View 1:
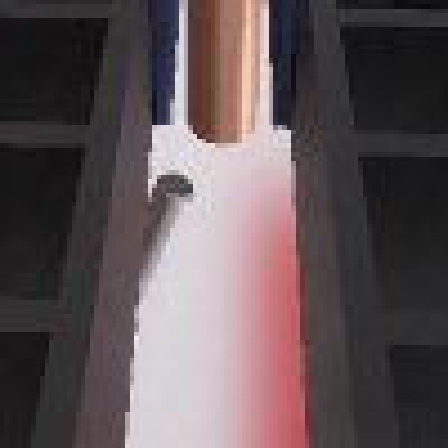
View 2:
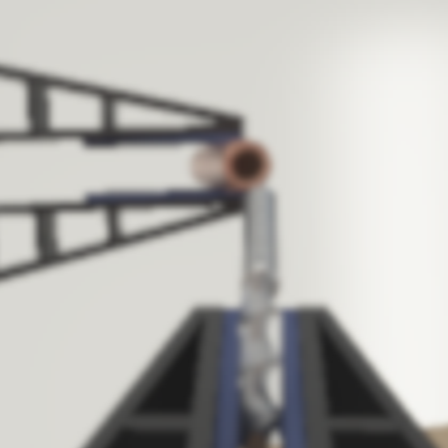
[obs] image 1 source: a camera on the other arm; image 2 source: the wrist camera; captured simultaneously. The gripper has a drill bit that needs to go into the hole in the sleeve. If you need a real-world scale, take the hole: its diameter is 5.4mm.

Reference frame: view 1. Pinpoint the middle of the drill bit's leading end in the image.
(177, 184)
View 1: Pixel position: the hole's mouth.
(222, 119)
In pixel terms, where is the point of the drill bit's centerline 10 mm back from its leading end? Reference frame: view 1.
(153, 241)
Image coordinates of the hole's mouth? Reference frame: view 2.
(247, 165)
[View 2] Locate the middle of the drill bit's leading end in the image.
(261, 200)
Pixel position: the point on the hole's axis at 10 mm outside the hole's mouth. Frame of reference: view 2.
(258, 164)
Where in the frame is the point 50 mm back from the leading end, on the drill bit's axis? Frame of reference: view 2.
(260, 353)
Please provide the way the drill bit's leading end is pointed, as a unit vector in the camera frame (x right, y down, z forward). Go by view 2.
[0.05, -0.51, 0.86]
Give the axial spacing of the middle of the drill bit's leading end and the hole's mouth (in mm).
11.9 mm
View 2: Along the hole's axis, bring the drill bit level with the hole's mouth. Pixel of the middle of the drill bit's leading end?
(248, 198)
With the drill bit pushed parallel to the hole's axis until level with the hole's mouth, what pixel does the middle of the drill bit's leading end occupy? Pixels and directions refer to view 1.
(176, 118)
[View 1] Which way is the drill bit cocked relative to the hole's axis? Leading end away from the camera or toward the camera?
Away
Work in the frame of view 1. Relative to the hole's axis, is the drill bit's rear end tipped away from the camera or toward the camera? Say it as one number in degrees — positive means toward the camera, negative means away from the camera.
10.2
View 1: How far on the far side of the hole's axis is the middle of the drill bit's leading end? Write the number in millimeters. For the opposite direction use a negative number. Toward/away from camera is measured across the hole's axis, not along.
0.1
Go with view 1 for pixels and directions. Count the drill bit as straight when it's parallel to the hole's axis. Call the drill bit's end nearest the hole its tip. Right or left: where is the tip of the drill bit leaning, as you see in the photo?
right
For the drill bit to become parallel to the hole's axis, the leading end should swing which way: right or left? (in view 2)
Left
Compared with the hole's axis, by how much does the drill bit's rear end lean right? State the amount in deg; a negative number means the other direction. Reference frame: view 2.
-9.6
